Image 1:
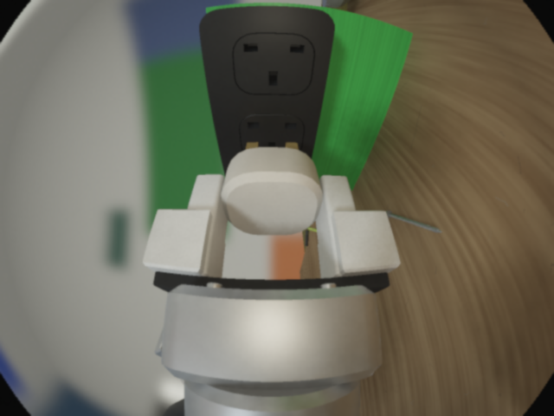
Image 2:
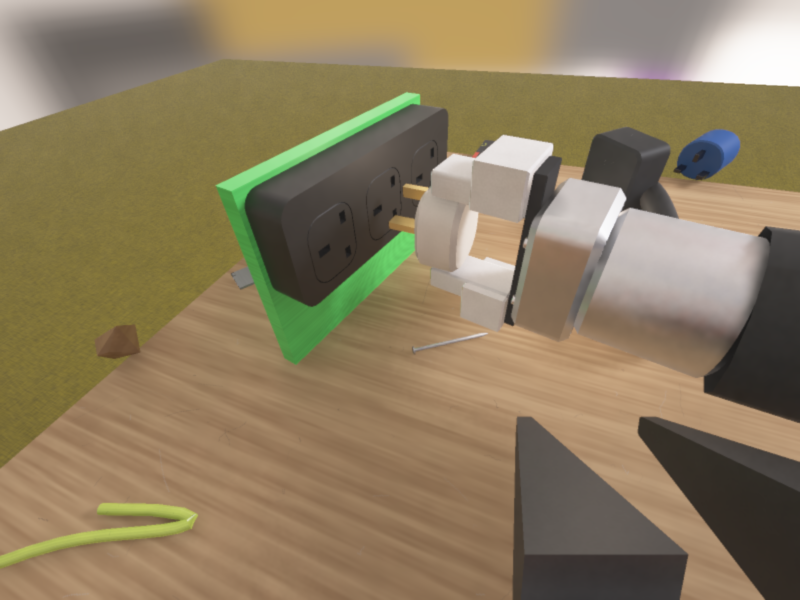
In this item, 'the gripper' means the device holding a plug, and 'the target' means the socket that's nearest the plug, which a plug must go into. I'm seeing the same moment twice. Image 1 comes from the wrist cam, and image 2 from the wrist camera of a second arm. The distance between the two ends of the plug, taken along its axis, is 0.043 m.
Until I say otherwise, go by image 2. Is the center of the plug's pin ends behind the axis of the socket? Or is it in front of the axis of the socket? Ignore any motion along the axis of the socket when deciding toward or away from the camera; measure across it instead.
in front
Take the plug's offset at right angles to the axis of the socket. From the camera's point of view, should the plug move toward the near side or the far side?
Toward the far side.
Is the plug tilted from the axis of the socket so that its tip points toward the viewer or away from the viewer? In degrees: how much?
toward, 6°
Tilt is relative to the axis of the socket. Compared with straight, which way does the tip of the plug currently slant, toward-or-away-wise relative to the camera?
Toward the camera
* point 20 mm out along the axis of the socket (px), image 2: (413, 213)
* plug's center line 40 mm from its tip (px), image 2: (463, 229)
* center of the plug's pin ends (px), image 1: (271, 158)
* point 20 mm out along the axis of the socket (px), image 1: (271, 159)
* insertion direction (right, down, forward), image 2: [-0.83, -0.35, 0.43]
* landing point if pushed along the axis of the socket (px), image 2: (379, 209)
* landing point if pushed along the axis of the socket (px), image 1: (272, 145)
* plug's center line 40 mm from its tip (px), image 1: (271, 208)
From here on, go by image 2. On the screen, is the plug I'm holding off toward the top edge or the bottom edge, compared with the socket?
bottom
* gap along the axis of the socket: 12.9 mm
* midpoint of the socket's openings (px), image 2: (385, 204)
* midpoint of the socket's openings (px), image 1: (271, 138)
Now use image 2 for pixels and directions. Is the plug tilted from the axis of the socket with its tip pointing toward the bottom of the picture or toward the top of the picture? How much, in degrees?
down, 4°
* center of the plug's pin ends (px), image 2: (397, 215)
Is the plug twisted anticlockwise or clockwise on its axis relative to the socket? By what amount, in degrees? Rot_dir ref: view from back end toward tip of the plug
0°
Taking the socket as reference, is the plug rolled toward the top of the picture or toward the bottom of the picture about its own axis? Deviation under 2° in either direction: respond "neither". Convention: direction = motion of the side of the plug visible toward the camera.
neither
